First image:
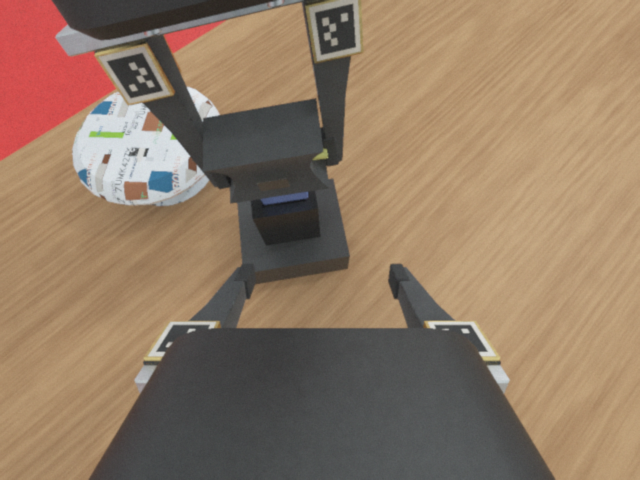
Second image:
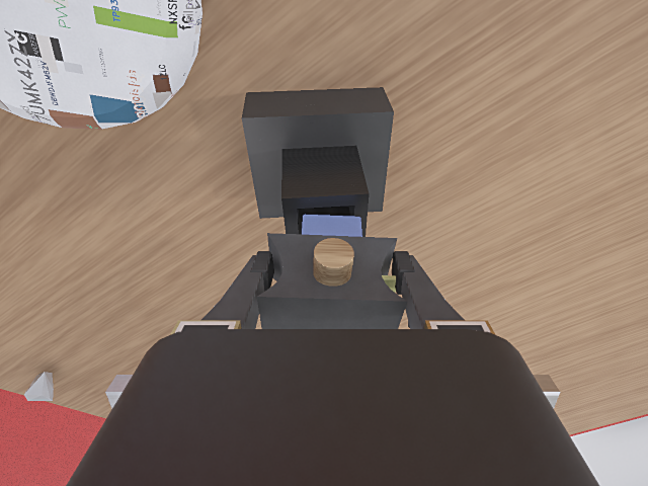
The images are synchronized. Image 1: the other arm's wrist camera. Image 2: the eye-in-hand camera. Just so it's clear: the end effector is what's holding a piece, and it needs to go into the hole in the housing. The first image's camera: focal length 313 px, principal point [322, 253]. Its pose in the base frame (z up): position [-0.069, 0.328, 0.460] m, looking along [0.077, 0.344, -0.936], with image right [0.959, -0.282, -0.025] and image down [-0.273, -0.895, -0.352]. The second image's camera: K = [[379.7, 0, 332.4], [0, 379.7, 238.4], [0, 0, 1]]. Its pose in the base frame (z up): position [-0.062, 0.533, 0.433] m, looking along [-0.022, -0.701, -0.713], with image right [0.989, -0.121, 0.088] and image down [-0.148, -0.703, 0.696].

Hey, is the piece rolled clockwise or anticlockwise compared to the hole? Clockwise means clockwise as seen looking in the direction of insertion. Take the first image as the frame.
clockwise

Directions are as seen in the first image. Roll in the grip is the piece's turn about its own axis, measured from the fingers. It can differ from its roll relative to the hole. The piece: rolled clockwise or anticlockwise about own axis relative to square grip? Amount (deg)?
clockwise, 3 degrees

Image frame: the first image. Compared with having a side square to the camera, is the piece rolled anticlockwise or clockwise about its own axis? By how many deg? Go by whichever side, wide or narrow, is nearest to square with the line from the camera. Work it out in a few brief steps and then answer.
Across its tip, its midline runs from [264, 193] to [305, 186]
Square to the camera, that would run from [265, 198] to [304, 181]
So it's rolled about 16° clockwise
Final answer: clockwise, 16 degrees

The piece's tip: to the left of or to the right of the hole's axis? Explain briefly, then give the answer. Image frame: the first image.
Tip at [285, 190], hole at [282, 192]
Gap along the axis ≈ 3.6 mm
Pushed straight in, it lands at [286, 193]
Its miss has a component of 3.3 px to the right
Scale that way ≈ 1.81 px/mm
Offset = 3.3 / 1.81 = 1.8 mm
Final answer: right

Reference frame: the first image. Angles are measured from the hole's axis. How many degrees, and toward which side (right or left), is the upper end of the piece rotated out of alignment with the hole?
5° to the left

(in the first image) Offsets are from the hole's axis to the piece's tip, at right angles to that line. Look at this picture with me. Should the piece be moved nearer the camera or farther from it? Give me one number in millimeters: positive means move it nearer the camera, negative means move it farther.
-1.0 mm

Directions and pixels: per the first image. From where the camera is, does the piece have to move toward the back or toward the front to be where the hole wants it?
back

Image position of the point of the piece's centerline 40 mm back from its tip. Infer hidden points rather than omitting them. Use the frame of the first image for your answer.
[264, 143]

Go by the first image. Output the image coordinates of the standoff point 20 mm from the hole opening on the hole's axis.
[276, 171]

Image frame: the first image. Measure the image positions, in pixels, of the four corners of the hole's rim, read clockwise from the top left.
[259, 184], [302, 178], [306, 201], [261, 208]

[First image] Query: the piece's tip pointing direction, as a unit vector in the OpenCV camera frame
[0.10, 0.30, 0.95]

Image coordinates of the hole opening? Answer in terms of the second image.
[326, 220]

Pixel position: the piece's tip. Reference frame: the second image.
[331, 227]

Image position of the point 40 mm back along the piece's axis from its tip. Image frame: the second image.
[330, 306]

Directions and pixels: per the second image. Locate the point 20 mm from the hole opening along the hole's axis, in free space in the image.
[329, 253]

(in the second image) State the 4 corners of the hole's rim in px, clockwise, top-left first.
[296, 208], [354, 205], [353, 231], [298, 234]

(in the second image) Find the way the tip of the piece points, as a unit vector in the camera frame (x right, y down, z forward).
[0.00, -0.73, 0.69]

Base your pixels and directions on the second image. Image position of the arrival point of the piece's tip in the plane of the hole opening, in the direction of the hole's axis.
[330, 221]

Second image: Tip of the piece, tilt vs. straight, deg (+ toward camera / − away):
2°

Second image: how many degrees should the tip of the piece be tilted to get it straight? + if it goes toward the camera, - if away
-2°
